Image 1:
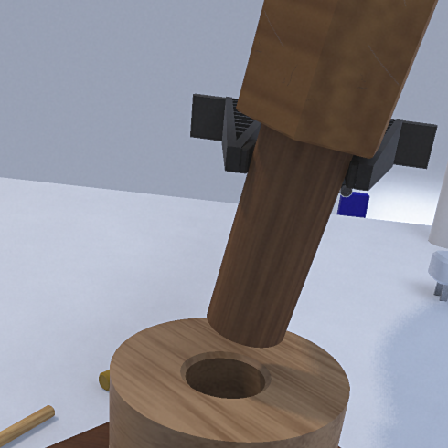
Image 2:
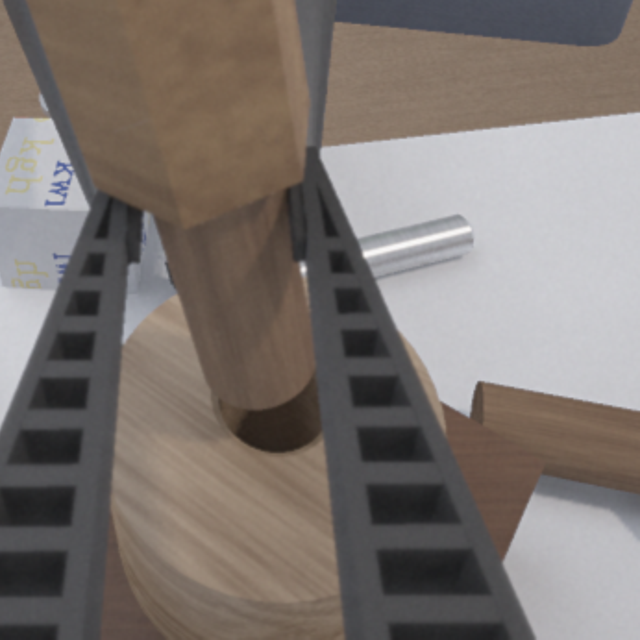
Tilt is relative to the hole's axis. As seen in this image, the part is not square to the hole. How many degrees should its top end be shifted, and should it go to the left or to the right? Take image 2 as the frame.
11 degrees, to the right
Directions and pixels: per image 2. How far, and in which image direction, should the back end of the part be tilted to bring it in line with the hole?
11° to the right
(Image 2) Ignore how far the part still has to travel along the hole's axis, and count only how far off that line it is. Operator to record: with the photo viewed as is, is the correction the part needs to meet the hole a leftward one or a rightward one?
Rightward
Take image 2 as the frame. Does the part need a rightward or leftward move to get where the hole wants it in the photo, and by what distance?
Rightward, 3 mm
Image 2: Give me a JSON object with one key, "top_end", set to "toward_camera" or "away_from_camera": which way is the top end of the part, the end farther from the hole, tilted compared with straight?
{"top_end": "away_from_camera"}
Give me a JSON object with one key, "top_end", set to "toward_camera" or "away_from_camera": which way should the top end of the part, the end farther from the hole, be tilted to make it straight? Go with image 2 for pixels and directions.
{"top_end": "toward_camera"}
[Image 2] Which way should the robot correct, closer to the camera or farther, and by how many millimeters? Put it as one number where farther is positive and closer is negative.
+2 mm
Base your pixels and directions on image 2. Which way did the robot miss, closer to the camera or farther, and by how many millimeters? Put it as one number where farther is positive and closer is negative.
-2 mm
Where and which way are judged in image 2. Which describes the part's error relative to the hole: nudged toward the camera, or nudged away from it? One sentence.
It's nudged toward the camera.
